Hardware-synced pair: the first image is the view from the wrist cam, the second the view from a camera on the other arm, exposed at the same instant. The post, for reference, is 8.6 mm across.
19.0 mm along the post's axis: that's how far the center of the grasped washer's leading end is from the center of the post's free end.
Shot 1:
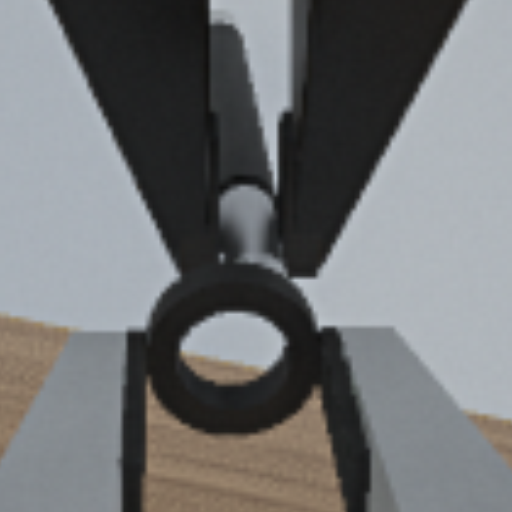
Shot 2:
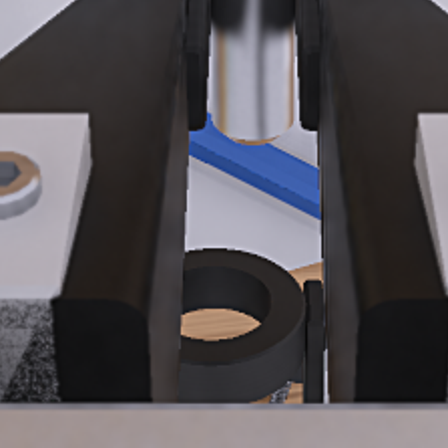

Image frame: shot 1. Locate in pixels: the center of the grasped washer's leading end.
(231, 336)
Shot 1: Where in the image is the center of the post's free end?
(256, 287)
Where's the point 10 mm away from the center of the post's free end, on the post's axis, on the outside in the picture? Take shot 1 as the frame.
(262, 324)
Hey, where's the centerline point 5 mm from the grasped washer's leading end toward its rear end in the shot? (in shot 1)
(233, 358)
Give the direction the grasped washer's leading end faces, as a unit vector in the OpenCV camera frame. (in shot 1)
[-0.01, -0.39, 0.92]
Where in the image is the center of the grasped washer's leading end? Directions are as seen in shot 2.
(213, 301)
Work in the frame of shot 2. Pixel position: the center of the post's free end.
(253, 131)
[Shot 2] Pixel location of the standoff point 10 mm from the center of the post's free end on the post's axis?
(253, 212)
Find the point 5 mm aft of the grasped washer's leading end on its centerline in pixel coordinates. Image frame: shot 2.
(213, 339)
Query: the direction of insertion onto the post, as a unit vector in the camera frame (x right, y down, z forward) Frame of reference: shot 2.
[0.00, -0.93, -0.37]
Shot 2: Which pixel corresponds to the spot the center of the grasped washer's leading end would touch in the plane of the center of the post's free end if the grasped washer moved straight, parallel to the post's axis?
(211, 148)
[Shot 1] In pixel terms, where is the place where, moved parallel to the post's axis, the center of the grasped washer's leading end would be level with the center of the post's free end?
(223, 265)
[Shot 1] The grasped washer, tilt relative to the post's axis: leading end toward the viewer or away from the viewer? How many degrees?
0 degrees
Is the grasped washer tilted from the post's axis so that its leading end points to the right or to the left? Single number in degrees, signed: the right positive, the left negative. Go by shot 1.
0
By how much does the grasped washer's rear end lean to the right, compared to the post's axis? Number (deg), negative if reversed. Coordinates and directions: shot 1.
0
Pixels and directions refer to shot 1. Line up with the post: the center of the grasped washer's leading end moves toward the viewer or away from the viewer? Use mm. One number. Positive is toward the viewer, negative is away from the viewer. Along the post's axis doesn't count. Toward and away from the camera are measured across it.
-3.8
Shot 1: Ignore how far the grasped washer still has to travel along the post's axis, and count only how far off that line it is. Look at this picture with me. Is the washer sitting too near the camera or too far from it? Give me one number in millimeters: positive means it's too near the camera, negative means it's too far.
+3.8 mm
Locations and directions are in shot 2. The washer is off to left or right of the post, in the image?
Left
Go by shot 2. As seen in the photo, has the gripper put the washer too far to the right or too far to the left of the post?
It has put it too far to the left.
